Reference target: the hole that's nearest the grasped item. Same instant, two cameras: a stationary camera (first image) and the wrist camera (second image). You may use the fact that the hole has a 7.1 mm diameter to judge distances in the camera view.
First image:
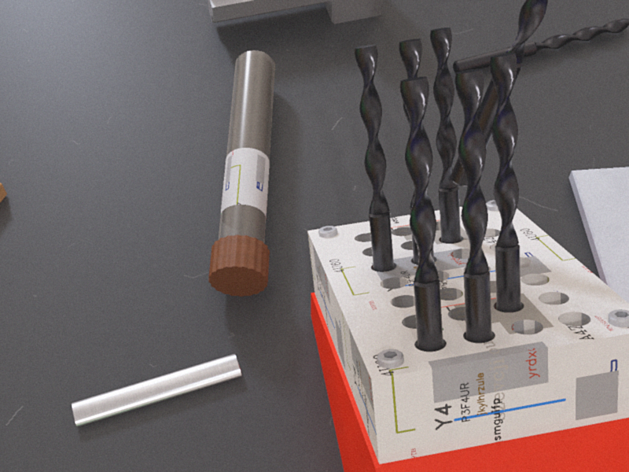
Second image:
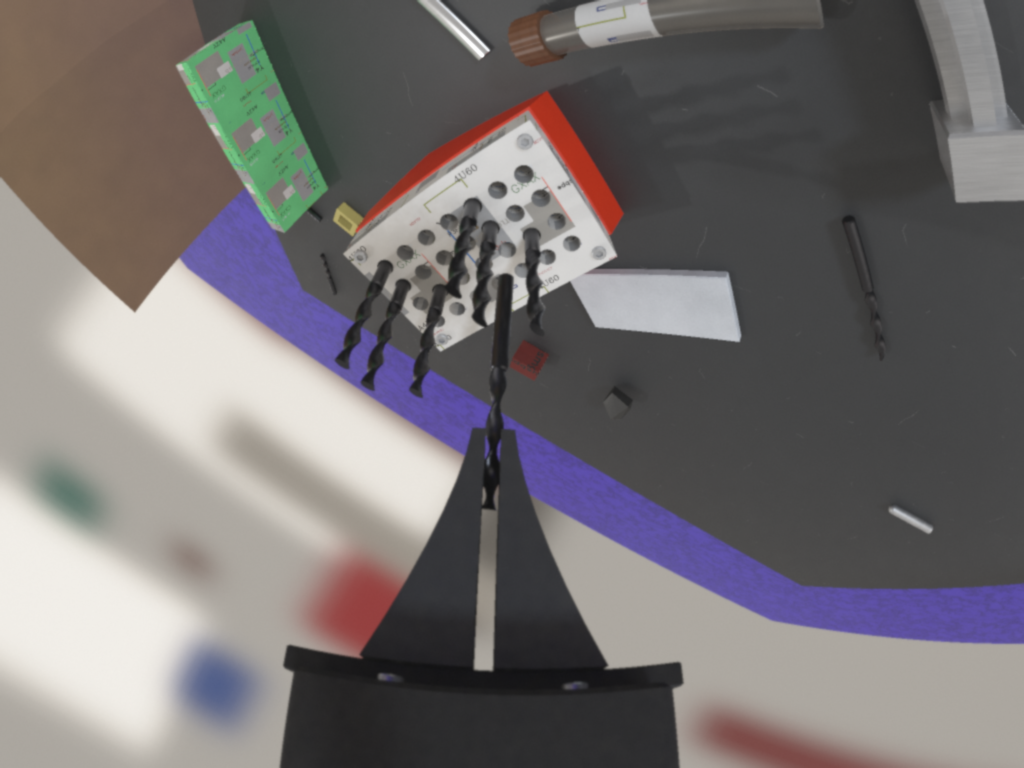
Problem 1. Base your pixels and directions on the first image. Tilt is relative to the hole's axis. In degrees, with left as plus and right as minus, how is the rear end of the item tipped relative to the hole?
-23°

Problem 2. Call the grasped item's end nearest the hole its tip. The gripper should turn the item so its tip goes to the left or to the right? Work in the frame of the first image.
So the tip goes to the right.

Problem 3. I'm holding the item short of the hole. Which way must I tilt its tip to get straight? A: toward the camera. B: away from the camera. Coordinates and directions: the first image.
A

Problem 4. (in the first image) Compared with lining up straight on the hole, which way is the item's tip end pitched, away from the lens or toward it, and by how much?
Away from the lens, 11°
